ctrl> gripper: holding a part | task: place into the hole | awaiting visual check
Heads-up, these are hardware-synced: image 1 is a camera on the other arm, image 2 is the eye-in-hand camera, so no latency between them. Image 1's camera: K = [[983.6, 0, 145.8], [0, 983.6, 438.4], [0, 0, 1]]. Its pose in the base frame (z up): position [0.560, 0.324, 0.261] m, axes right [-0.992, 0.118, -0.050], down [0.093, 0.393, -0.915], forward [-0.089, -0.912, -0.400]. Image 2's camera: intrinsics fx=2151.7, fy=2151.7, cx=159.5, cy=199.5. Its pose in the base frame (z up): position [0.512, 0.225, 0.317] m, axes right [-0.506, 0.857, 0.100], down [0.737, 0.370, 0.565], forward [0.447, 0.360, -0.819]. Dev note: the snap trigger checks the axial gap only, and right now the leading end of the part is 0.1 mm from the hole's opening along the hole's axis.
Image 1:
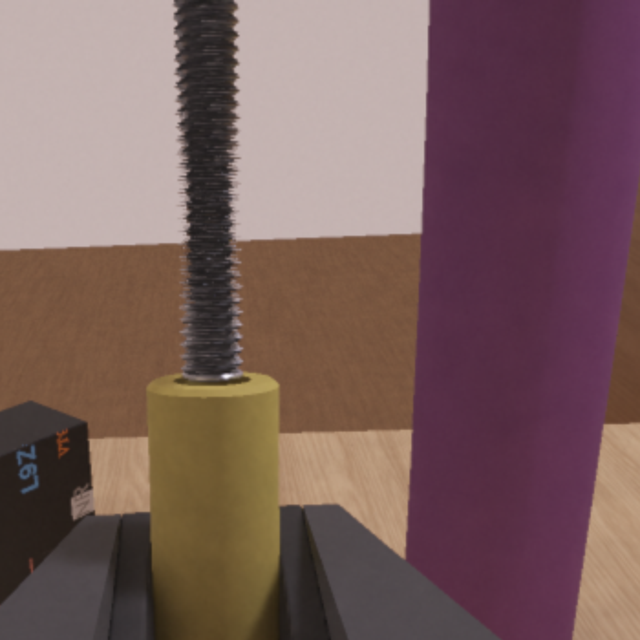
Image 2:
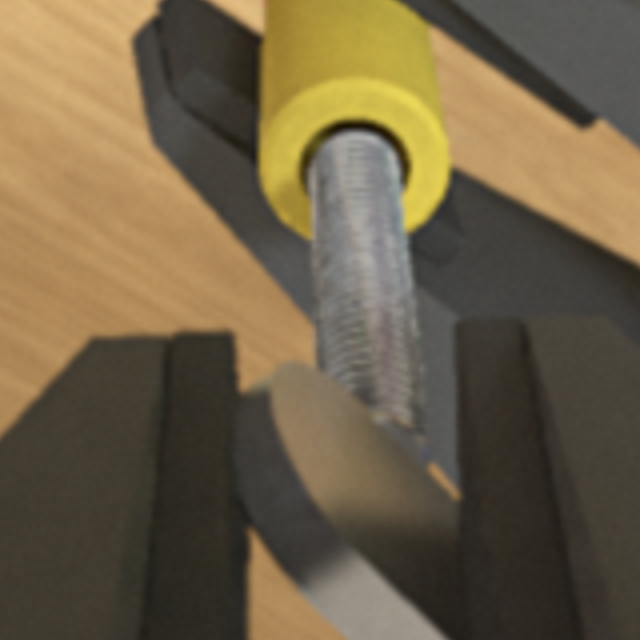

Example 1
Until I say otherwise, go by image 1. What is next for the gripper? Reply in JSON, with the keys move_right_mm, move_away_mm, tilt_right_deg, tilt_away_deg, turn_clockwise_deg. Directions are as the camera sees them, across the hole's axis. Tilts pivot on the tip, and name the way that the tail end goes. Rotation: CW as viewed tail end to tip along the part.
{"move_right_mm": 0.0, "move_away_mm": 0.0, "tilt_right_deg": 0, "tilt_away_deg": 0, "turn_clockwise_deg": 0}
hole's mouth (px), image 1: [212, 380]
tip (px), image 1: [212, 377]
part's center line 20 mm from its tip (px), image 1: [206, 44]
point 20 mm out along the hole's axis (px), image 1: [206, 46]
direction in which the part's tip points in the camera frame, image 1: [0.03, 0.98, 0.21]
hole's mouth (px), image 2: [354, 168]
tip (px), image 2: [354, 170]
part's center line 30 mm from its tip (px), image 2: [381, 582]
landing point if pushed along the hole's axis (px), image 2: [354, 168]
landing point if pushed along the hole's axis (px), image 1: [212, 380]
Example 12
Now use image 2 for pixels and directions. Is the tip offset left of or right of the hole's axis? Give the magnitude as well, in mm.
0.0 mm
